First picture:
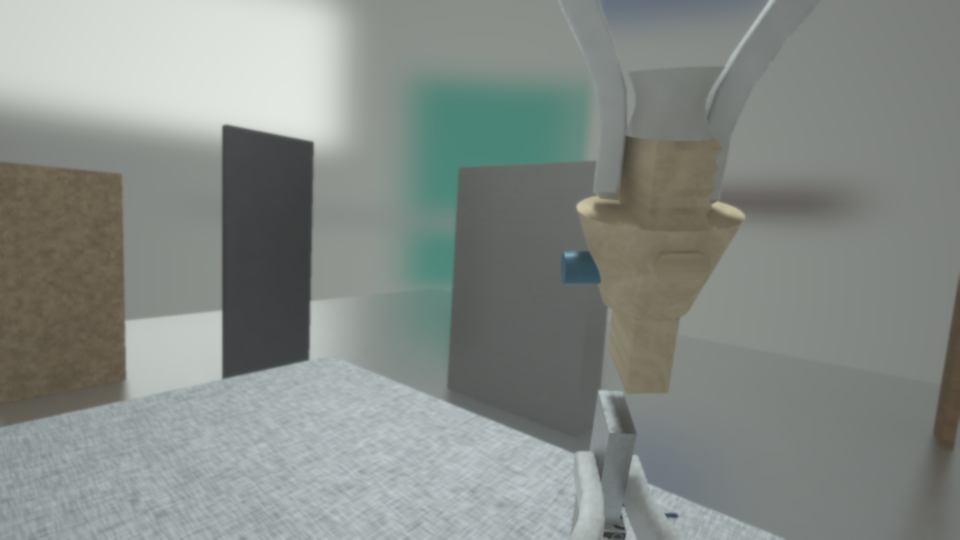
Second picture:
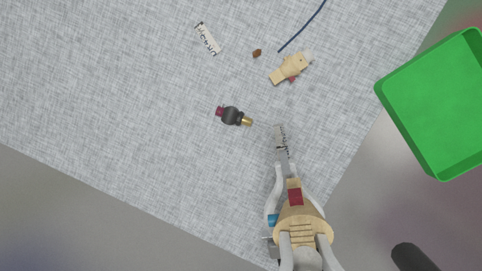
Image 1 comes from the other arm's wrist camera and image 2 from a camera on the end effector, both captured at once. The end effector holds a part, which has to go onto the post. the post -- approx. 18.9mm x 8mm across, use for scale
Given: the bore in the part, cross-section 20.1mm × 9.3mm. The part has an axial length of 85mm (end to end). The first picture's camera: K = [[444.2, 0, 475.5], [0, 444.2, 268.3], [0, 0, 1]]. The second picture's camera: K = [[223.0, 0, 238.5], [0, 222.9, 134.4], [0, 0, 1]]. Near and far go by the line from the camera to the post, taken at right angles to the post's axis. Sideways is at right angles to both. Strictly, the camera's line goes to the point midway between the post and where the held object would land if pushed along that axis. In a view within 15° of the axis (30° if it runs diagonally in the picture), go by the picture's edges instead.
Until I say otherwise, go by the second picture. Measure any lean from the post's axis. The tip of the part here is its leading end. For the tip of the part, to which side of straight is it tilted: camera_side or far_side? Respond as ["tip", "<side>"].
["tip", "far_side"]
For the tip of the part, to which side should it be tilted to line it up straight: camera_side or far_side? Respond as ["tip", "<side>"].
["tip", "camera_side"]
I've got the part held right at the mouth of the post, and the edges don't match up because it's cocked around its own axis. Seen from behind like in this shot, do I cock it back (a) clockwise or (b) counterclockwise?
a
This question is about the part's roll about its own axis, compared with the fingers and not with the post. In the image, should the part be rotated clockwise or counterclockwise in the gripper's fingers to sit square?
clockwise
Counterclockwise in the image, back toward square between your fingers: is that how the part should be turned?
No
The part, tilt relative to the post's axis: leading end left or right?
Right
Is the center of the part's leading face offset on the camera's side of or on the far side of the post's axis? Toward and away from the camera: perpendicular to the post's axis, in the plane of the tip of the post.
Camera's side
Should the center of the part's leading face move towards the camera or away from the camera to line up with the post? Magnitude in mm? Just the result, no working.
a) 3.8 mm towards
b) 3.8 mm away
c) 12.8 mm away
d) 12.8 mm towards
b
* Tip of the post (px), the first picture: [616, 410]
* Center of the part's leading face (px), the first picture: [635, 370]
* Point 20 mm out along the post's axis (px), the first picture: [625, 359]
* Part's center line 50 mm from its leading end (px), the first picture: [655, 213]
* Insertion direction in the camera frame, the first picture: [0.00, 0.91, 0.43]
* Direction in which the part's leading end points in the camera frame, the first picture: [0.03, 0.93, 0.37]
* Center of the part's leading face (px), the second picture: [294, 187]
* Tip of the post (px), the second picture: [287, 181]
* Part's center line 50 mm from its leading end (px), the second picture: [302, 235]
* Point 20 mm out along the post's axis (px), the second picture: [290, 197]
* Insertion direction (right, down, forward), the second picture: [0.07, -0.51, 0.86]
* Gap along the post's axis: 13.0 mm
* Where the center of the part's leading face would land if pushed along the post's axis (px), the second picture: [292, 178]
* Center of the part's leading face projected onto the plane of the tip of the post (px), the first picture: [629, 403]
